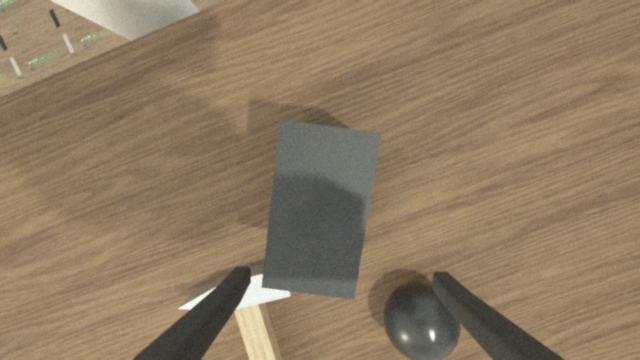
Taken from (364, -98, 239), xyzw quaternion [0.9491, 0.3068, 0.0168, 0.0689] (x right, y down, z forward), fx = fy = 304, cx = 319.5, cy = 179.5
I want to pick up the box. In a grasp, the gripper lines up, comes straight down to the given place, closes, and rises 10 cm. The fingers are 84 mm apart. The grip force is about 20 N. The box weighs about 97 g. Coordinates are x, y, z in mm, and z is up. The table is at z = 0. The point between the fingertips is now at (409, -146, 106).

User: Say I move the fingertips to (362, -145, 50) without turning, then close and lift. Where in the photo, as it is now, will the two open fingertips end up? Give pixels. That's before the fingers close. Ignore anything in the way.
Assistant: (211, 194) and (343, 197)

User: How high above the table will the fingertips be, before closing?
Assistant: 50 mm

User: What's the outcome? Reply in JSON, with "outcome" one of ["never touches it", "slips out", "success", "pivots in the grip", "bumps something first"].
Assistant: {"outcome": "bumps something first"}

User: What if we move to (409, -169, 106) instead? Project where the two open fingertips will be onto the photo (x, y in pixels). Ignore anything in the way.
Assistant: (223, 313) and (400, 318)

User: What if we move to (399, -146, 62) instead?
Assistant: (254, 234) and (393, 238)
